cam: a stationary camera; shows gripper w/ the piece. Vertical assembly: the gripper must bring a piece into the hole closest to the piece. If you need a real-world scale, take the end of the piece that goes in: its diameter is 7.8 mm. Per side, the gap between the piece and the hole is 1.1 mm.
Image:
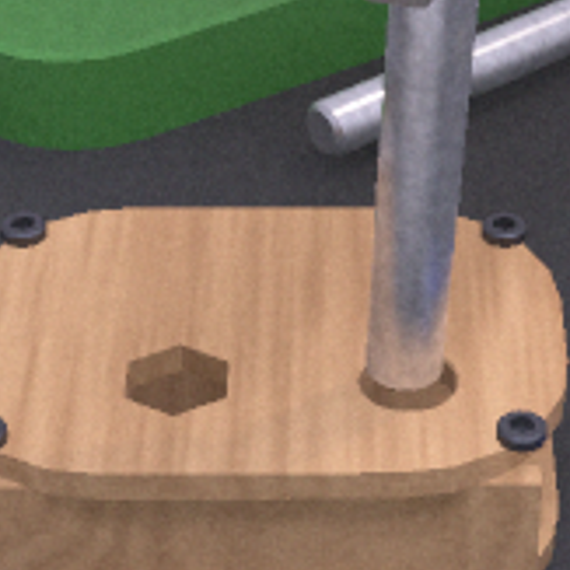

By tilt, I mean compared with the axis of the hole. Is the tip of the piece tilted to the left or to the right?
The tip is tilted to the left.
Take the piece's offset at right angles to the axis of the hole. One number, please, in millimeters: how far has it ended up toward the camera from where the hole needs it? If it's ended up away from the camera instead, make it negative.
+1.0 mm
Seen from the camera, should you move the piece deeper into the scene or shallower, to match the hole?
Deeper
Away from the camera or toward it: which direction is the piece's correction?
Away from the camera.
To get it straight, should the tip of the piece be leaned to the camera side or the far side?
Lean it 2° to the camera side.
